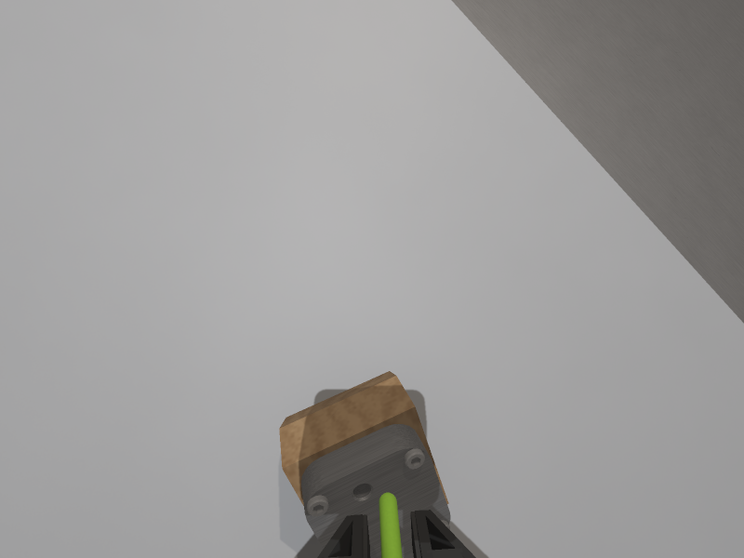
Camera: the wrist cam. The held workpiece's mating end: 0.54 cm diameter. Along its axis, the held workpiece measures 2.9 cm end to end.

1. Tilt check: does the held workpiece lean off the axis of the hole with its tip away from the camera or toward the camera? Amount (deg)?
4 degrees away

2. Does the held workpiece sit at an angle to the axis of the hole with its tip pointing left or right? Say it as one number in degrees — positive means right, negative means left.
13

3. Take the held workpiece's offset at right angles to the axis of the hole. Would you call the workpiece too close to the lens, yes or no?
Yes

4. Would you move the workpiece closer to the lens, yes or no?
No
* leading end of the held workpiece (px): (387, 495)
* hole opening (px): (362, 492)
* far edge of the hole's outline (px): (364, 498)
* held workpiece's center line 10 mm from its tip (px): (389, 525)
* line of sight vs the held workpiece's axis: 47 degrees
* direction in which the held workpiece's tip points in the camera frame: [-0.02, -0.32, 0.95]
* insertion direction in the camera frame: [-0.26, -0.32, 0.91]
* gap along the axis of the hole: 10.9 mm
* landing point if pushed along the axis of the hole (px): (377, 468)
